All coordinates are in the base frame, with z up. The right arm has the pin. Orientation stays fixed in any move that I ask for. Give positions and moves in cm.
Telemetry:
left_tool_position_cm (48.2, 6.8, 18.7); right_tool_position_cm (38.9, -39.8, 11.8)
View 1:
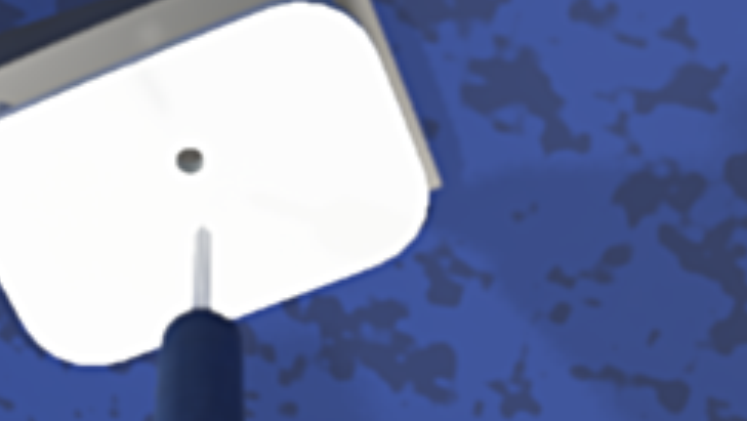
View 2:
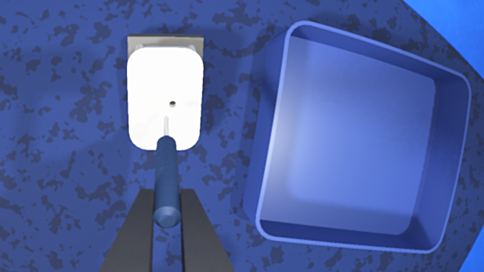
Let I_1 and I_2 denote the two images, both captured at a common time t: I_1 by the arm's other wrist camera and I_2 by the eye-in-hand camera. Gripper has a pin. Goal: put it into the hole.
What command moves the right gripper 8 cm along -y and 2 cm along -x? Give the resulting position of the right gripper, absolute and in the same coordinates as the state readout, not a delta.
(36.9, -47.8, 11.8)
